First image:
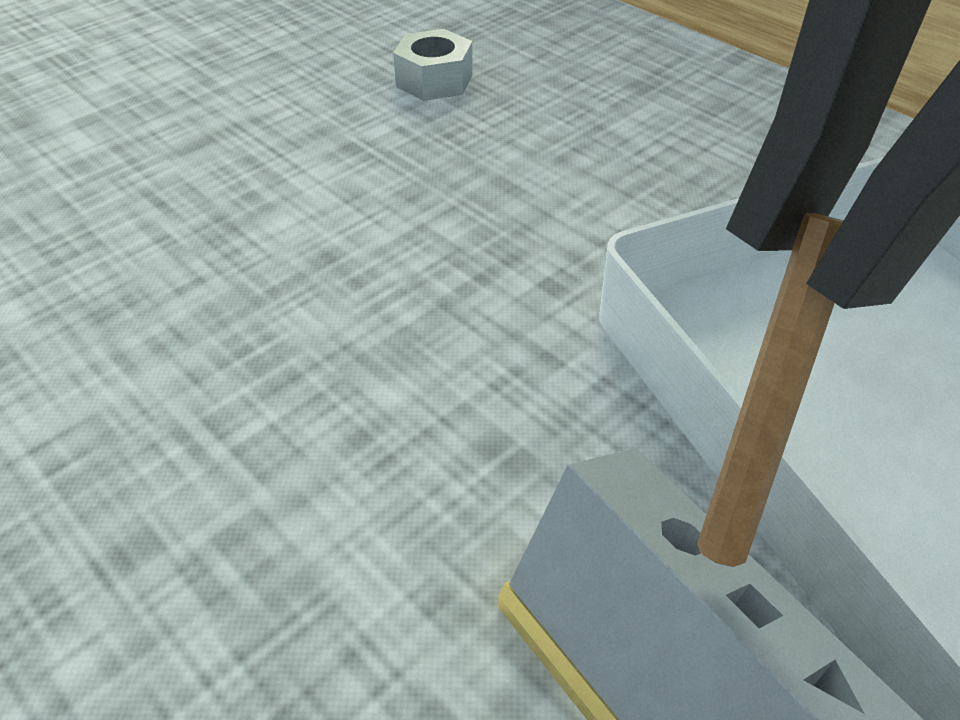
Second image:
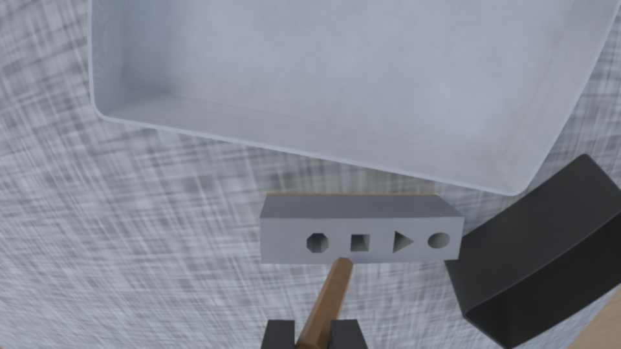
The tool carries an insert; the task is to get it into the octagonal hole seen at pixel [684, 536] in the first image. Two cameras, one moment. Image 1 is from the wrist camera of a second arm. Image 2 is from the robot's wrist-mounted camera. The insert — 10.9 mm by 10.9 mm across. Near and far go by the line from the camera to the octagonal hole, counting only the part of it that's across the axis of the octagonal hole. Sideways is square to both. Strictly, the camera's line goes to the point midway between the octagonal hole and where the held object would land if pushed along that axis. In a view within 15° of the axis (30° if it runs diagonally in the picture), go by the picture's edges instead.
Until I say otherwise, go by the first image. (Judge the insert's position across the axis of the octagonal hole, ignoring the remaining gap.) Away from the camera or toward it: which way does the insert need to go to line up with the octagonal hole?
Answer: away
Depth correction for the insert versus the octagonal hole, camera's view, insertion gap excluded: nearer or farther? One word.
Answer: farther
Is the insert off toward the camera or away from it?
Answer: toward
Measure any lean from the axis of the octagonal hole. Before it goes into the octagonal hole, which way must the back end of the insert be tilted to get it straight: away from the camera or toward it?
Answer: The back end must be tilted 9° toward the camera.
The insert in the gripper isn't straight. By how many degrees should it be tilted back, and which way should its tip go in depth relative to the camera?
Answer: 9°, tip away from the camera
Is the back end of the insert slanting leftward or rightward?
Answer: It slants leftward.
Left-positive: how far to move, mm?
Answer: 10 mm
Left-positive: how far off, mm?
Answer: -10 mm
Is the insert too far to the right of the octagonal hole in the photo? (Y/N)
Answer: Y
